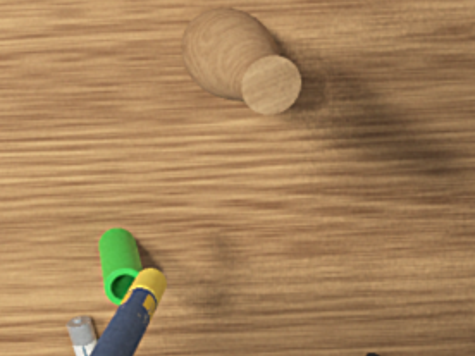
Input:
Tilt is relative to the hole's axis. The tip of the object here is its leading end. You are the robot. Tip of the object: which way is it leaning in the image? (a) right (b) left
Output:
a

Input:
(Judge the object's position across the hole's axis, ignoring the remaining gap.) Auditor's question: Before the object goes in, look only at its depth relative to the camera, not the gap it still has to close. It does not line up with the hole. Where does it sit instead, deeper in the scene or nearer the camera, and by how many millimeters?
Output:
Nearer the camera, 44 mm

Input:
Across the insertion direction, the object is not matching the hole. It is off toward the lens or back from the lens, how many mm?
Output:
Toward the lens, 44 mm.

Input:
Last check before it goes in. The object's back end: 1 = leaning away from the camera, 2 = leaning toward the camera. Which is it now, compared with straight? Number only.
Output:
2

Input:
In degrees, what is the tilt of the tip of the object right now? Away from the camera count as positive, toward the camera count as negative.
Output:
+9°
